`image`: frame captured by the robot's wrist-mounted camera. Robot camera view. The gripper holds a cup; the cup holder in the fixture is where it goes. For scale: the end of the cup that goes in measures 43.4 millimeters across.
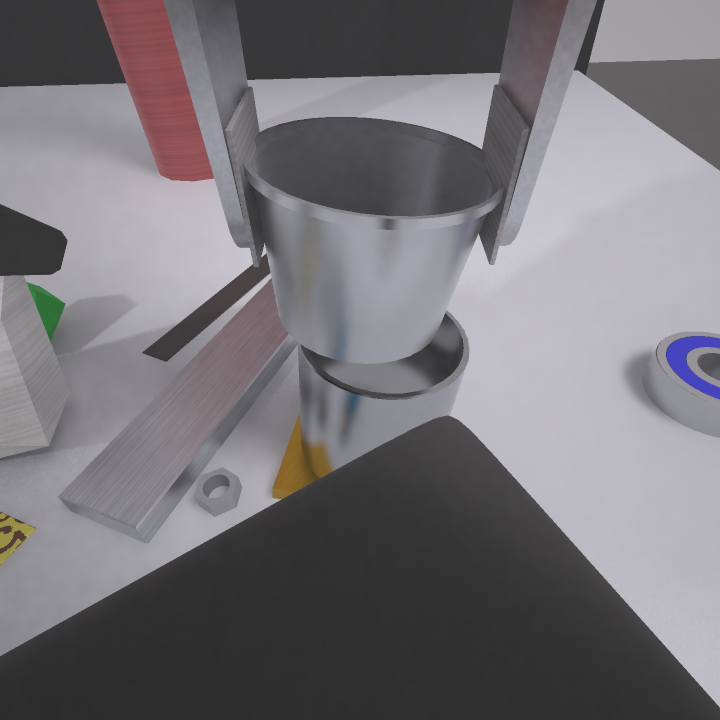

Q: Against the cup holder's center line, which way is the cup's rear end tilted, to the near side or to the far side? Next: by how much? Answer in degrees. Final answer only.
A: Near side, 0.5°
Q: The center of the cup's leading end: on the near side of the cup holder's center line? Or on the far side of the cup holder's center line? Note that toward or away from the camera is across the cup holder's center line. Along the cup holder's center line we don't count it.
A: Near side
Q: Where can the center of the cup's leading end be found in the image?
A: [360, 307]
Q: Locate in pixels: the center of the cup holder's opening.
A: [384, 334]
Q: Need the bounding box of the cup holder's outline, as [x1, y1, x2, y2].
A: [304, 289, 463, 393]
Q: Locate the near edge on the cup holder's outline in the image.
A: [379, 392]
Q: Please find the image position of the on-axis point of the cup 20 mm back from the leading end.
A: [367, 240]
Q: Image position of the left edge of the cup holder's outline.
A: [305, 325]
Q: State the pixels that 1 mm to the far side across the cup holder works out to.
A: 2.2
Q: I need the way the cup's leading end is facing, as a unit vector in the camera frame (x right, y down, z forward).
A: [-0.08, 0.72, 0.69]
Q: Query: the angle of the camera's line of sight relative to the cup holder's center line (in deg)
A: 50.5°
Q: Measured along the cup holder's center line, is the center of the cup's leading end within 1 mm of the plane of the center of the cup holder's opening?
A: No
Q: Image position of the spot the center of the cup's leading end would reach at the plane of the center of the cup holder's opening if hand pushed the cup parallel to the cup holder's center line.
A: [357, 340]
